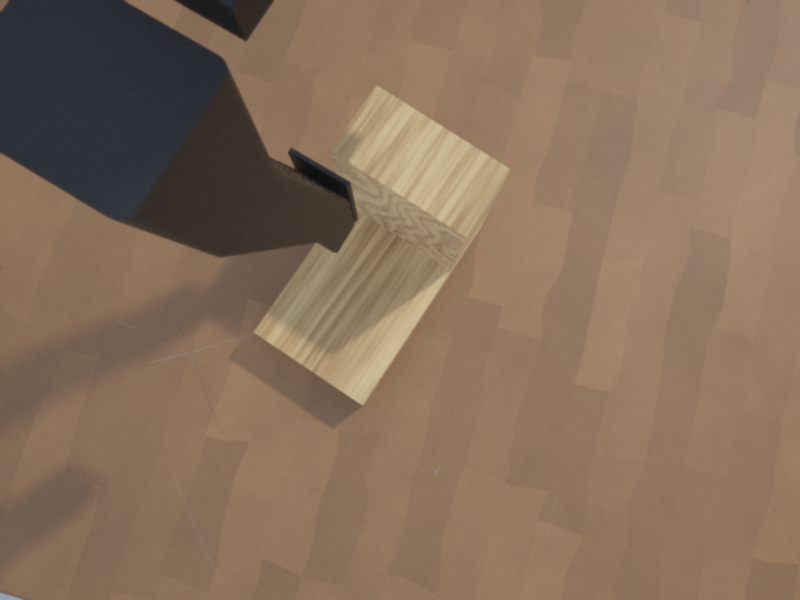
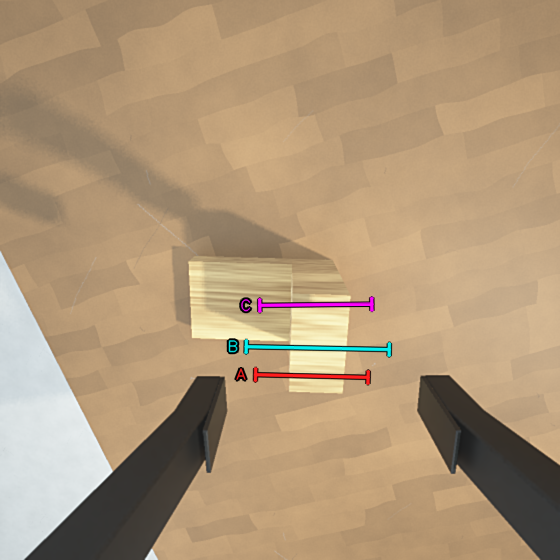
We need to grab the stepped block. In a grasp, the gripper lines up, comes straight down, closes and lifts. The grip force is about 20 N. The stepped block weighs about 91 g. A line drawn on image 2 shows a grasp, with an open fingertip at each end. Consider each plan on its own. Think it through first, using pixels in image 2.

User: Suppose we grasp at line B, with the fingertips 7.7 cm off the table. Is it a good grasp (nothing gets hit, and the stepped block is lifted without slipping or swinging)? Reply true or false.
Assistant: Open fingertips: [246, 346] and [389, 349]
Way in: clear.
Between the pads: nothing. They close 0.4 cm short of it.
Answer: false

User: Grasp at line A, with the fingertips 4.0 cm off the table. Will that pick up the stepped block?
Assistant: Open fingertips: [255, 374] and [368, 377]
Way in: clear.
Between the pads: nothing. They close 0.3 cm to the side of it.
Answer: No
